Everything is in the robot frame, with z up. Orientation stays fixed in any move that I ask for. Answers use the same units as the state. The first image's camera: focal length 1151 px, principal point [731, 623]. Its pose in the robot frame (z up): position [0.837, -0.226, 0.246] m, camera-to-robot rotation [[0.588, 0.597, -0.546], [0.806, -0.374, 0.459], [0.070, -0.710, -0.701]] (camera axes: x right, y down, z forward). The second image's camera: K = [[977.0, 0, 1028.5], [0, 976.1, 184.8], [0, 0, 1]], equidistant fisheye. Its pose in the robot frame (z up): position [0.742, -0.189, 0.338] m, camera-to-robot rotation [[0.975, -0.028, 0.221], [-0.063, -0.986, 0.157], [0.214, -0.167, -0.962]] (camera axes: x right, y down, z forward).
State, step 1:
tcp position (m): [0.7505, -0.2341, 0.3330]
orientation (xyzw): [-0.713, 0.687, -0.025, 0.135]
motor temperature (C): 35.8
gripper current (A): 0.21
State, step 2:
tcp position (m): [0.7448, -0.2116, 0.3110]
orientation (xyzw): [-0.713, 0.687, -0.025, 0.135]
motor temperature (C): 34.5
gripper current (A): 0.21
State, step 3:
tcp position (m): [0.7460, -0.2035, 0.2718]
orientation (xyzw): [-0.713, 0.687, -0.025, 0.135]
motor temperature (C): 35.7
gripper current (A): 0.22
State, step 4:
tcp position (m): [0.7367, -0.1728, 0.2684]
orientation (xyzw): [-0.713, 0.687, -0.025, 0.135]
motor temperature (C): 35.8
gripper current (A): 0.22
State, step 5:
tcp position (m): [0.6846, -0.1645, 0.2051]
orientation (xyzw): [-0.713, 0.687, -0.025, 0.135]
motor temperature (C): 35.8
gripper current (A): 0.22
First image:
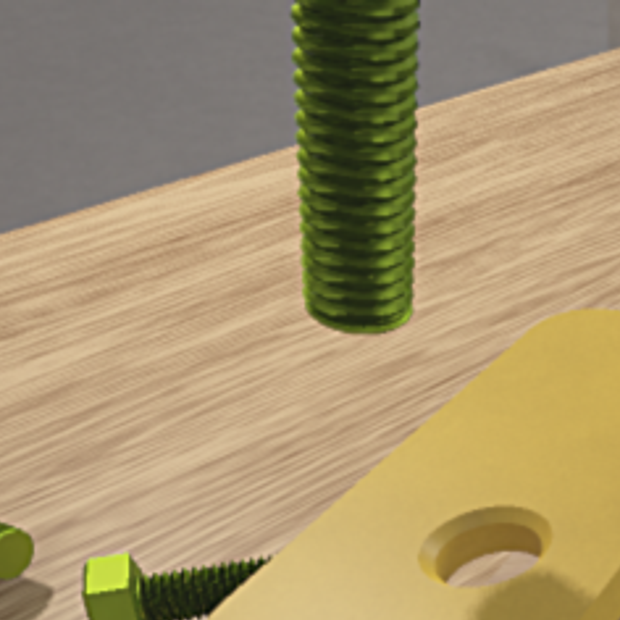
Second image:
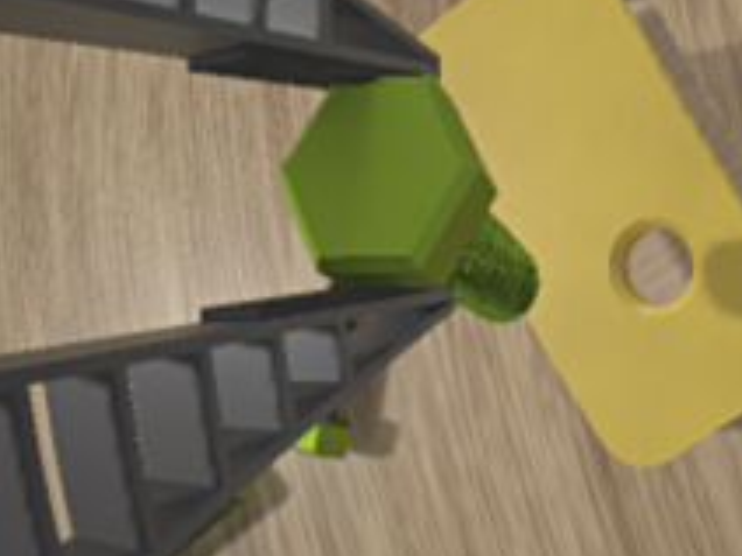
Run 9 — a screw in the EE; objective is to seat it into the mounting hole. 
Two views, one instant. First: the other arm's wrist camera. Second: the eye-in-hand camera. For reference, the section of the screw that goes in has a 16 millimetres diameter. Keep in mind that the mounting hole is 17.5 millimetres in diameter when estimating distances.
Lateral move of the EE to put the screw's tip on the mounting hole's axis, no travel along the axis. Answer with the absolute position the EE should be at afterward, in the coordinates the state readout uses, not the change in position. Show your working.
Now at [0.6846, -0.1645, 0.2051]
Move by [0.0198, 0.0021, 0.0033]
x: 0.6846 + 0.0198 = 0.7044
y: -0.1645 + 0.0021 = -0.1624
z: 0.2051 + 0.0033 = 0.2084
Answer: [0.7044, -0.1624, 0.2084]

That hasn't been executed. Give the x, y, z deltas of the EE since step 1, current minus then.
[-0.0659, 0.0696, -0.1279]

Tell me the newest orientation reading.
[-0.713, 0.687, -0.025, 0.135]
